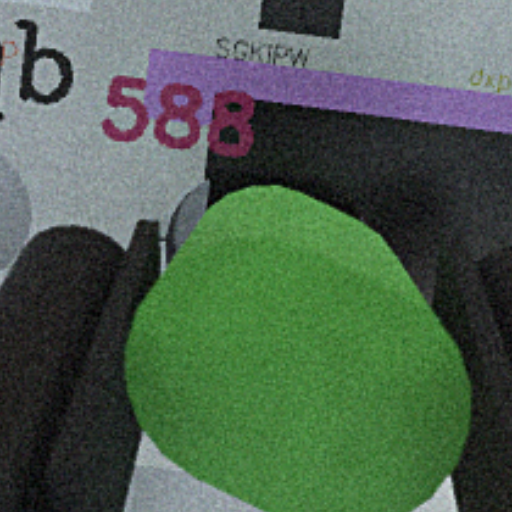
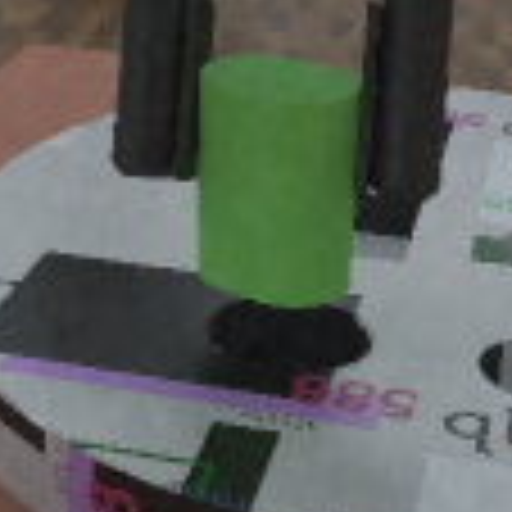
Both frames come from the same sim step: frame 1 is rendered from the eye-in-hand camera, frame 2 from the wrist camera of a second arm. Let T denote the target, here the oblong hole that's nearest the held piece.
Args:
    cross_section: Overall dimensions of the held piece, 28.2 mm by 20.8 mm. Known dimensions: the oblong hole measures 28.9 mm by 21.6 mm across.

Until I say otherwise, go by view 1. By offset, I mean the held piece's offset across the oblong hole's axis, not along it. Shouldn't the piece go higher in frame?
Yes
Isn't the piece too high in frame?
No
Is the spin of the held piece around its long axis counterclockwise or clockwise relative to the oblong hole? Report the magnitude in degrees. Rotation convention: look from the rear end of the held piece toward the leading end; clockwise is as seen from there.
19° clockwise
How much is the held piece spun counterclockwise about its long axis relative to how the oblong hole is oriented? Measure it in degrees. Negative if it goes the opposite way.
-19
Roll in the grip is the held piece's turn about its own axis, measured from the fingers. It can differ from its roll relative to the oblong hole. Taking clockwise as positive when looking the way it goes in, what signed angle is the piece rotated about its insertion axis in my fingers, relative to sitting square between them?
24°
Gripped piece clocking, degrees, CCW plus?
-24°
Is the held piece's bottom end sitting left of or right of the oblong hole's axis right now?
right
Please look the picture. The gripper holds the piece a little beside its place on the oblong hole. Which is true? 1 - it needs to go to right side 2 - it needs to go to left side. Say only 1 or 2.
2
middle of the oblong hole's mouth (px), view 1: (268, 254)
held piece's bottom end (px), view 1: (293, 281)
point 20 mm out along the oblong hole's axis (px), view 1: (263, 288)
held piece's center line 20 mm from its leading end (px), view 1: (295, 328)
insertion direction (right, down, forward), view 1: [0.03, -0.09, 1.00]
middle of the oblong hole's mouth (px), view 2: (290, 332)
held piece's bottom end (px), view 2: (273, 272)
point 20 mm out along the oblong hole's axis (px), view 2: (294, 229)
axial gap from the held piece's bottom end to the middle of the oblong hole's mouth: 0.0107 m
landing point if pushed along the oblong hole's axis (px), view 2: (271, 326)
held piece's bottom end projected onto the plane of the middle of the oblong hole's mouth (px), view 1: (293, 263)
